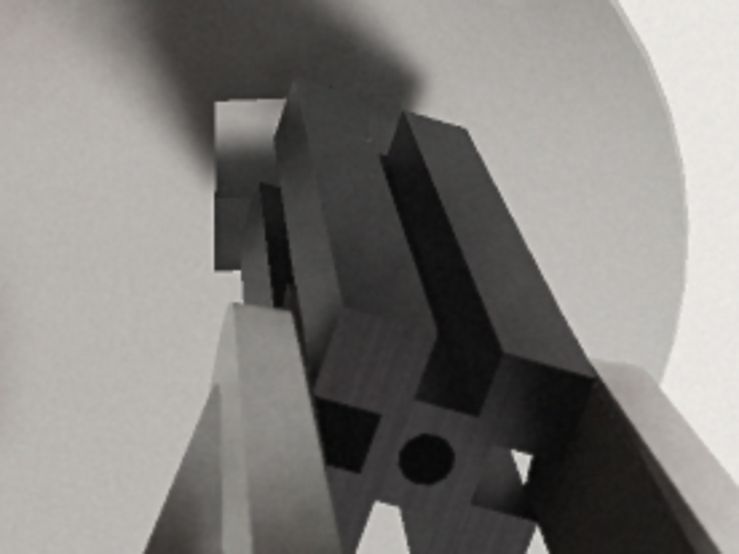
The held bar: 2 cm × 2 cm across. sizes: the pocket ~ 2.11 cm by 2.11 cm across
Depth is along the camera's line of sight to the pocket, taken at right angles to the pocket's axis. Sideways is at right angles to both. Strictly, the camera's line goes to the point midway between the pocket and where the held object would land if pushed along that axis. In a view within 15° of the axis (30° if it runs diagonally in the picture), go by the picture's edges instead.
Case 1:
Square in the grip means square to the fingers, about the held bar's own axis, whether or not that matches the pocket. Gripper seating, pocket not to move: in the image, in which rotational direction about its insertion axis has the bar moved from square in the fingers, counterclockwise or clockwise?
Clockwise
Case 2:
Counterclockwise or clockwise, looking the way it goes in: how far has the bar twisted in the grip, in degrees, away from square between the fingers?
clockwise, 7.4 degrees
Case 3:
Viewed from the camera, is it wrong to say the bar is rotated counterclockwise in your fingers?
Yes
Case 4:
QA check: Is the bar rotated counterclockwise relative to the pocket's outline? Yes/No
No
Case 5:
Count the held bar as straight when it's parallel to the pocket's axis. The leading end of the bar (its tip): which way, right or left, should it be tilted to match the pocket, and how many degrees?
Left, 5.5°
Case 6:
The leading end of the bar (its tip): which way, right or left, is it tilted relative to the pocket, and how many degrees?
Right, 5.5°
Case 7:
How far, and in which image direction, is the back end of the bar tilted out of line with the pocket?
5.5° to the left
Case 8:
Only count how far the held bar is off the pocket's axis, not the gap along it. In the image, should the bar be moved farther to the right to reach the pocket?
No
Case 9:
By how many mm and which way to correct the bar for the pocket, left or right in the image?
4 mm left
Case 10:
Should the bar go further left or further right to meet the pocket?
left
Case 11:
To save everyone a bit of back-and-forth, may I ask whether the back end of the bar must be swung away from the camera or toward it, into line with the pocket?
Away
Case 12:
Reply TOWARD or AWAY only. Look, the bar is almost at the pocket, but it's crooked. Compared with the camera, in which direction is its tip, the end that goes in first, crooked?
AWAY
